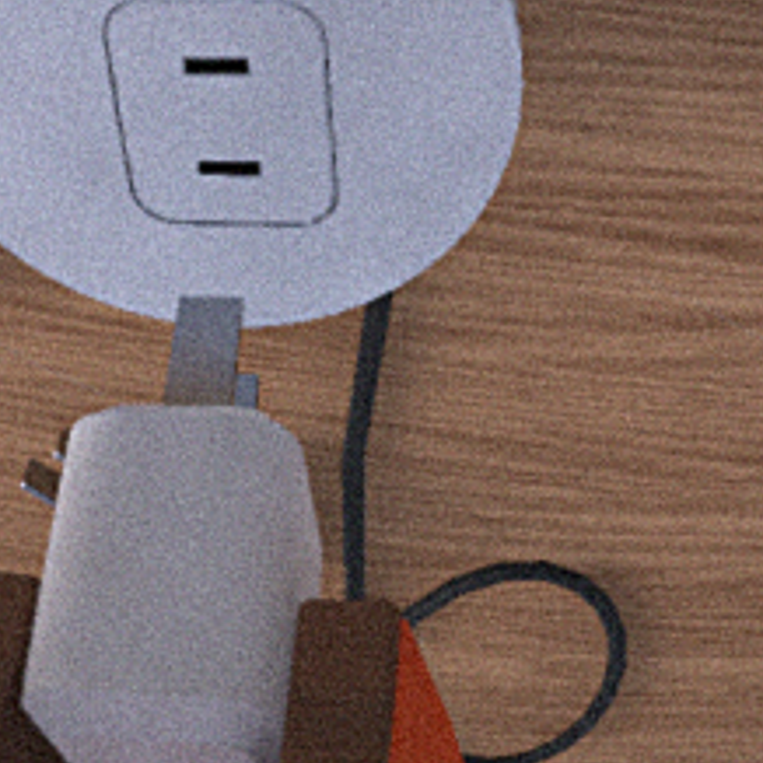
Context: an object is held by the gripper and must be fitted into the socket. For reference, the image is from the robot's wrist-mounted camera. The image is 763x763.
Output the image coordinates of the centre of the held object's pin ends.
(221, 338)
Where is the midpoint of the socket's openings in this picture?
(222, 118)
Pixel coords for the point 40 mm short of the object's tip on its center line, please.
(181, 703)
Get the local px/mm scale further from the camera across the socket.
7.8
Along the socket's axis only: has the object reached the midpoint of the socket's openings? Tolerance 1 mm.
No
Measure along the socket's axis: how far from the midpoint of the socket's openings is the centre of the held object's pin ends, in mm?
14.4 mm
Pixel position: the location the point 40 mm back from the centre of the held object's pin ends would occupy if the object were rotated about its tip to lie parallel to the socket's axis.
(152, 674)
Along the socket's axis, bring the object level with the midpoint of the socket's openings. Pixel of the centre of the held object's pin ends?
(241, 248)
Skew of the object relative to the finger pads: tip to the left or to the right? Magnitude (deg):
Left, 2.5°
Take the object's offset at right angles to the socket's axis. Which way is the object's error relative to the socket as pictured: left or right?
Right
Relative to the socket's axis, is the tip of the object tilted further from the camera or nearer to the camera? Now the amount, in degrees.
Nearer, 6.6°
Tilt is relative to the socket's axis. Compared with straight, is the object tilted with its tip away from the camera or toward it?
It's tilted with its tip toward the camera.
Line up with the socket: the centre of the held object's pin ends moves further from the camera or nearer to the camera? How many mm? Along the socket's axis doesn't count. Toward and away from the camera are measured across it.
Nearer, 16.7 mm
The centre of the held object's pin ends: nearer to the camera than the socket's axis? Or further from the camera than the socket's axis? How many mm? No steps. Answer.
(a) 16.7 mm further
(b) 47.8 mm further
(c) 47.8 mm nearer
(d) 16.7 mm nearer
a
